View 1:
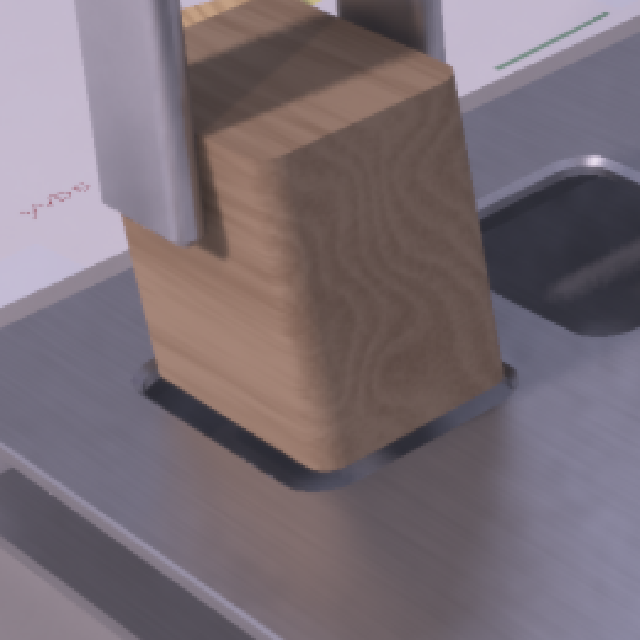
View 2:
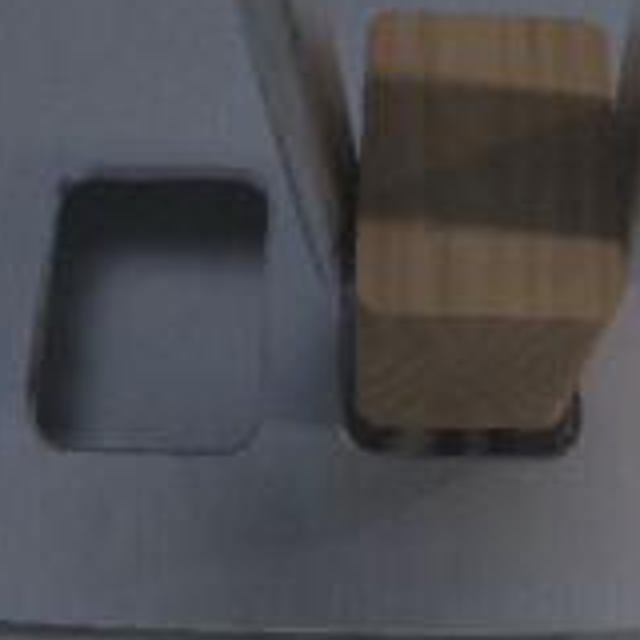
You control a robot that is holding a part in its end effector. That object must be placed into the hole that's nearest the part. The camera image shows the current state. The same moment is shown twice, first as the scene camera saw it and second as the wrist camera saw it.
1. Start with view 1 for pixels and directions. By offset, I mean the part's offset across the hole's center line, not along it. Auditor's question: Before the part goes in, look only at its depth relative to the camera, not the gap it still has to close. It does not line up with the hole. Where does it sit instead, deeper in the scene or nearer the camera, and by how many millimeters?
Nearer the camera, 1.2 mm
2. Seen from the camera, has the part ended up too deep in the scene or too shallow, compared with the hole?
Too shallow
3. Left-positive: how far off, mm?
-0.8 mm
